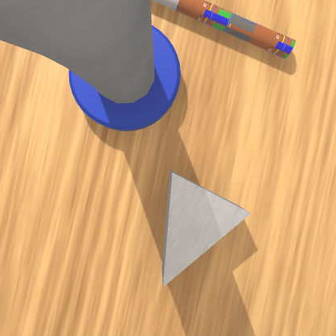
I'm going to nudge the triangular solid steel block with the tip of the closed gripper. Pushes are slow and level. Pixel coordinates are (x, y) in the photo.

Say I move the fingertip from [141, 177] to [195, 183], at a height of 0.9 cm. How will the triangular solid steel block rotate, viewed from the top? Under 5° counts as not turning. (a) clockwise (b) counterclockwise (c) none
a
